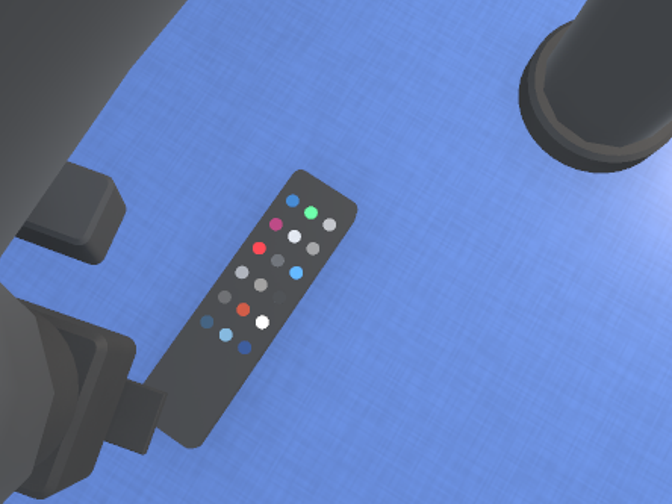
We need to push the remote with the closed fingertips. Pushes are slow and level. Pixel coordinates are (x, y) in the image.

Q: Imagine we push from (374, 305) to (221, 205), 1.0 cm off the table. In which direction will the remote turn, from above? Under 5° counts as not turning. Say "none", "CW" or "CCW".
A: CCW
